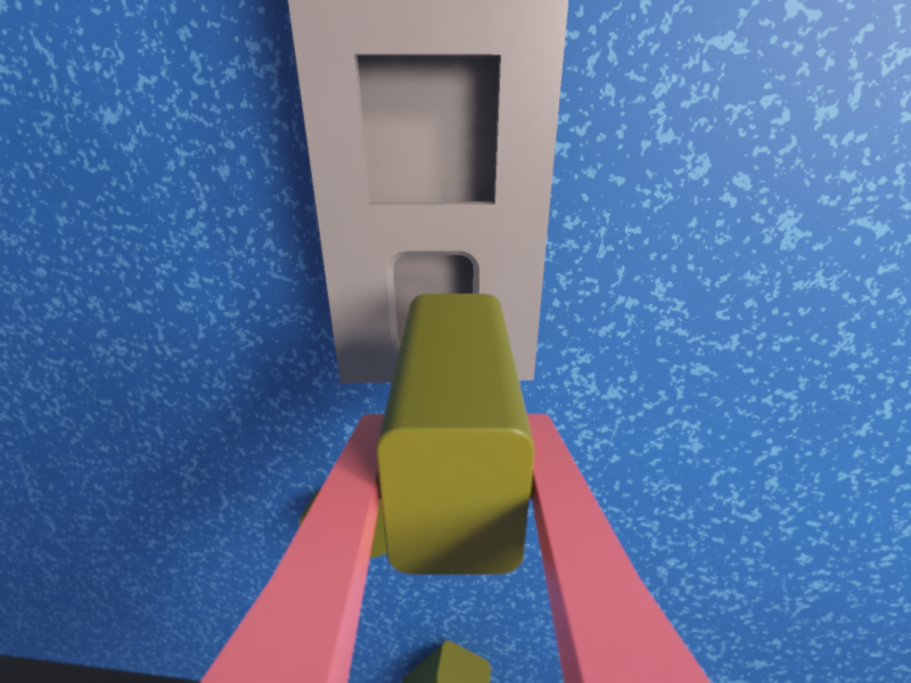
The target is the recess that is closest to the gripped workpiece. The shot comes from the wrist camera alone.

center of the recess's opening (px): (434, 308)

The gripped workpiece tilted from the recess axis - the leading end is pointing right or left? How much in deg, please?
1.8 deg right

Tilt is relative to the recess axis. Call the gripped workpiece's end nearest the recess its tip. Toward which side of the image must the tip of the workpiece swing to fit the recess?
Left
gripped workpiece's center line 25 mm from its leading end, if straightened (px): (458, 393)

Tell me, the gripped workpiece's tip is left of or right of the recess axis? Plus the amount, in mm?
7.0 mm right

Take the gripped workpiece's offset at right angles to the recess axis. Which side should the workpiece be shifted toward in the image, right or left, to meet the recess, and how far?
Left, 7.0 mm
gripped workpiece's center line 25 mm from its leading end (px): (455, 393)

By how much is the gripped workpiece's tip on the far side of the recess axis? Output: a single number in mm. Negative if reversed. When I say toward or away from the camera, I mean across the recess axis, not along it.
3.6
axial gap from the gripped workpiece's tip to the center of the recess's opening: 25.7 mm
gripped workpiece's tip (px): (455, 349)
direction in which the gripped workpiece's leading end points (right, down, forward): [0.00, -0.45, 0.89]
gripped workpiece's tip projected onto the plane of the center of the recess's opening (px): (453, 317)
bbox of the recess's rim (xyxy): [391, 256, 474, 355]

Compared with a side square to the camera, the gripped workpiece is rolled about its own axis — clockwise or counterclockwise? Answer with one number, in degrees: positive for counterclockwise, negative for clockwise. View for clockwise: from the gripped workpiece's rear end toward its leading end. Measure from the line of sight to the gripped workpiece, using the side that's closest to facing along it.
0.0
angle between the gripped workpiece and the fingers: 0.0 deg
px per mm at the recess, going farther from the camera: 2.5
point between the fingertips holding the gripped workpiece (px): (455, 419)
